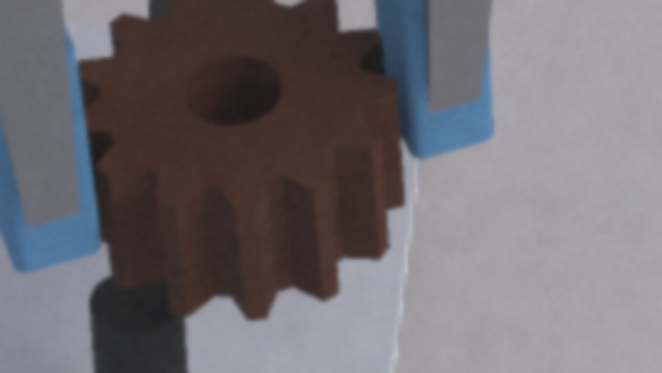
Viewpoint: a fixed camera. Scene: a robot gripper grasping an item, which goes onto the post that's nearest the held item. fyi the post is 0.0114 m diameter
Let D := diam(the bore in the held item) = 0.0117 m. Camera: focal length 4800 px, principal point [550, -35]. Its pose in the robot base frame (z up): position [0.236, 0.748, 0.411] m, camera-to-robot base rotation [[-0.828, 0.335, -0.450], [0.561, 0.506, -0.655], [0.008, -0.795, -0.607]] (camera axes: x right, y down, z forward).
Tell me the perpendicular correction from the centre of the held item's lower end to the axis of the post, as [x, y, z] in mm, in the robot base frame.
[13.5, -3.1, 0.0]

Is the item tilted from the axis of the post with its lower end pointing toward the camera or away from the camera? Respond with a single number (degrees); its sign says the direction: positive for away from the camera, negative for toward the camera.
+6

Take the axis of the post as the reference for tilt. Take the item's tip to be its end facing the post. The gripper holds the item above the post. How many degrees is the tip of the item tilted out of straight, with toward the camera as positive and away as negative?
-6°

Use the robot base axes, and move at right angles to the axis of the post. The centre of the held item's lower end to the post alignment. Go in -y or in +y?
-y

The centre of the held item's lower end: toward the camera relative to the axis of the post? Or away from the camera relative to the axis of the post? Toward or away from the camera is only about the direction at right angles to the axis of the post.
away

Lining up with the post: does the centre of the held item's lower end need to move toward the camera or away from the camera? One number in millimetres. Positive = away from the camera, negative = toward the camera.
-4

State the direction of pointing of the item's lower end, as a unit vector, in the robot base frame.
[-0.09, -0.06, -0.99]

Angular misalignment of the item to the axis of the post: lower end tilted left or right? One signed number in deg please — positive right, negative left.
+3

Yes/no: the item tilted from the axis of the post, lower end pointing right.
yes

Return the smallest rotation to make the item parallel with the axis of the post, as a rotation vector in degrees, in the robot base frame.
[4, -5, 0]

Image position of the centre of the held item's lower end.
[244, 203]

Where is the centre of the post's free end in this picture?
[136, 300]

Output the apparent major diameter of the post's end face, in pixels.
96 px

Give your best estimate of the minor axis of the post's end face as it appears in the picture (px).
63 px

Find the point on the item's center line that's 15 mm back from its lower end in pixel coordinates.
[234, 113]

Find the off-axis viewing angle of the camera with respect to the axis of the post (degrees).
49°

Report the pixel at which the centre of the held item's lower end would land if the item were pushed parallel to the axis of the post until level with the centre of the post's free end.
[246, 273]

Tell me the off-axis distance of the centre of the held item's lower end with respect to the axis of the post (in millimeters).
14 mm
